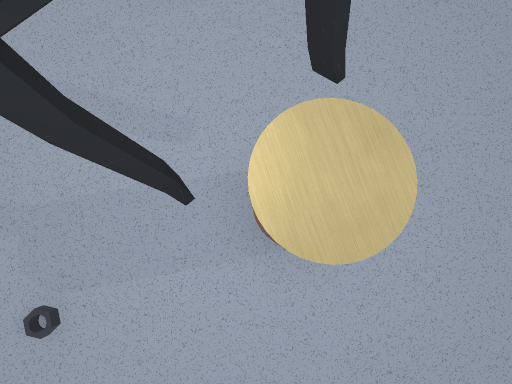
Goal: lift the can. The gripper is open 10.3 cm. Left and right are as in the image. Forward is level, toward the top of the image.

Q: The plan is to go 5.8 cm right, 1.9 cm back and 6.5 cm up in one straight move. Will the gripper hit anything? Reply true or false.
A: true
